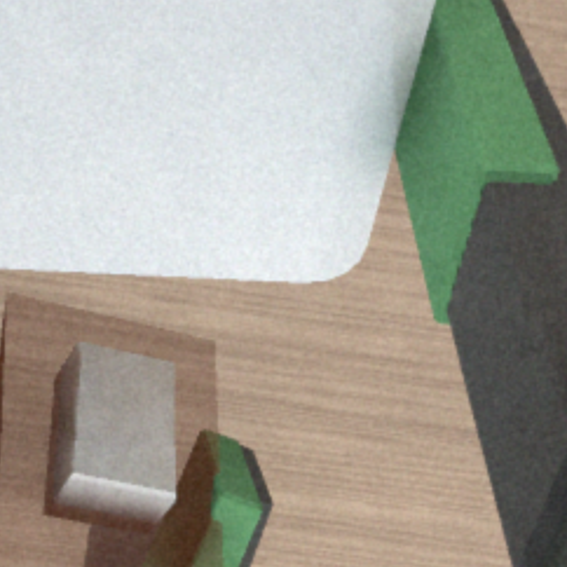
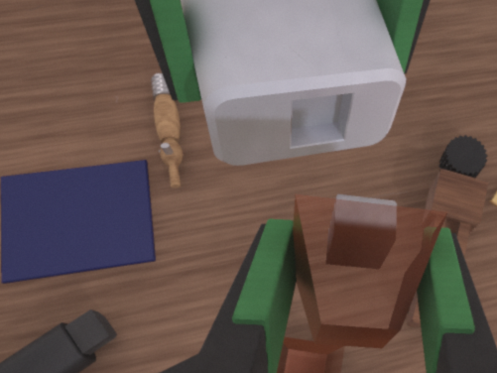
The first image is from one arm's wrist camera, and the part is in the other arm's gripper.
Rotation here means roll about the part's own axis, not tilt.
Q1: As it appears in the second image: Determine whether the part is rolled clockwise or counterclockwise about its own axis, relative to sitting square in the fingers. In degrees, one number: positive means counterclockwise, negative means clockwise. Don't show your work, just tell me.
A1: -8
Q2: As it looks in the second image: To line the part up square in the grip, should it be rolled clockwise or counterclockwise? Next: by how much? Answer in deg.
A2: 8 deg counterclockwise
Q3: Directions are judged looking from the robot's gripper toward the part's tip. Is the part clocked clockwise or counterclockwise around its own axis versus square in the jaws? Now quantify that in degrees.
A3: 8 deg clockwise
